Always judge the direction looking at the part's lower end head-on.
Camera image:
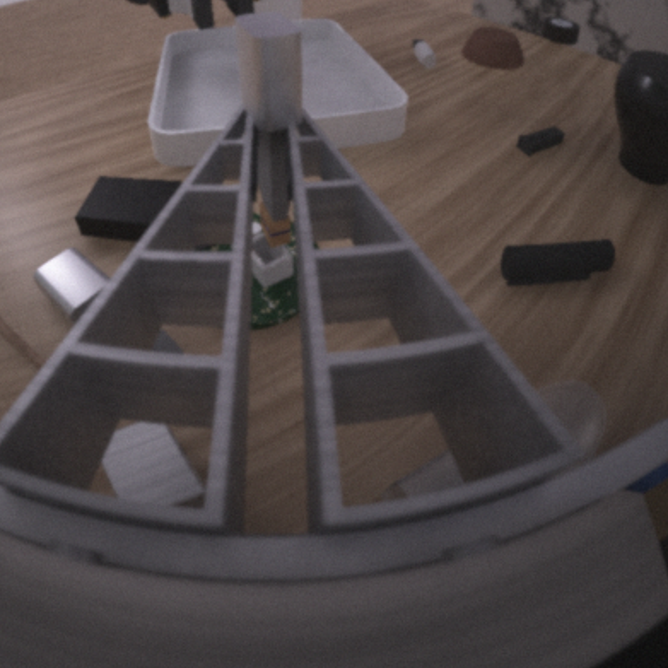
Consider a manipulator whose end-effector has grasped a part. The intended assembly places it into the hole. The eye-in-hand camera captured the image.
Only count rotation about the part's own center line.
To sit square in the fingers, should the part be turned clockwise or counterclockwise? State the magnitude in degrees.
18.4° counterclockwise
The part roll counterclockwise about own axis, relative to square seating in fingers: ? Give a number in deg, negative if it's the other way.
-18.4
